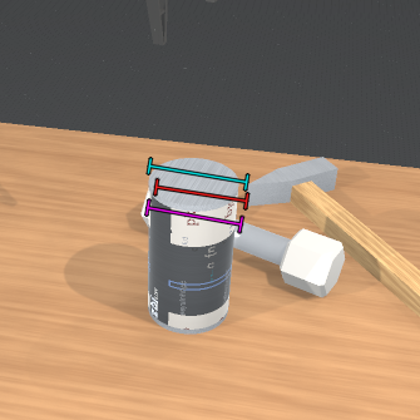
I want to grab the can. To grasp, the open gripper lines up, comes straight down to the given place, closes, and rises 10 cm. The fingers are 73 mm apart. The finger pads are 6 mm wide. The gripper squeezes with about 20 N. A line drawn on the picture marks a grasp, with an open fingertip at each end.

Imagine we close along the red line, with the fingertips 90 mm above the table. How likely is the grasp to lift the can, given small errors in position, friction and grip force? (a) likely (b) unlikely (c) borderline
b
